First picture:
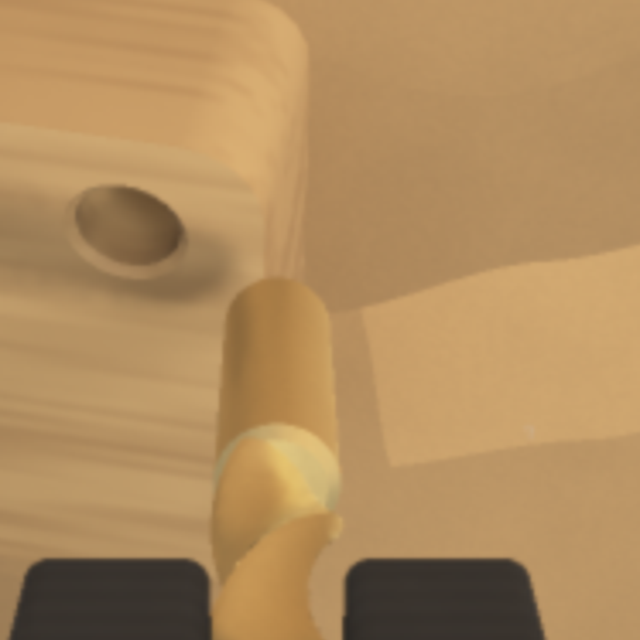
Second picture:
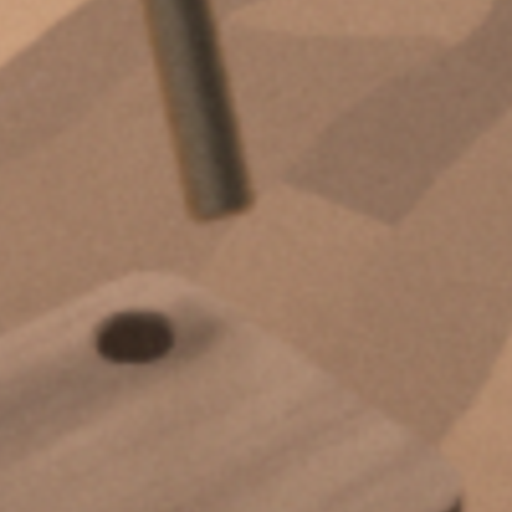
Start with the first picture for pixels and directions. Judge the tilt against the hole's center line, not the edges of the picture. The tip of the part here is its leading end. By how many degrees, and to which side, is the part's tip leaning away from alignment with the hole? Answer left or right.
3 degrees, left
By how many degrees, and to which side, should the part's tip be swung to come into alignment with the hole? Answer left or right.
3 degrees, right
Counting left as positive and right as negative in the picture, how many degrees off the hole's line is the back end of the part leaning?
-3°
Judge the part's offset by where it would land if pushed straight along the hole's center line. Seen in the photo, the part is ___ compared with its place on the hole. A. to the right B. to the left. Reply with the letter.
A
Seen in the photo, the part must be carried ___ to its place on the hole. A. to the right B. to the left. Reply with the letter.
B
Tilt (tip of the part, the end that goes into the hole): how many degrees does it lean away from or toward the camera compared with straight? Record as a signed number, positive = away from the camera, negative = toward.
30°
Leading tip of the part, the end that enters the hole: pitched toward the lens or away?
Away
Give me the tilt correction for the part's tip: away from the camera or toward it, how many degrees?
Toward the camera, 30°
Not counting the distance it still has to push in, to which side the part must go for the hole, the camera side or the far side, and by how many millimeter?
To the far side, 4.6 mm.
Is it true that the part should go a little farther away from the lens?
Yes
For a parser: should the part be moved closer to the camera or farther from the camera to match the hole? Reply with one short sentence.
It should be moved farther from the camera.
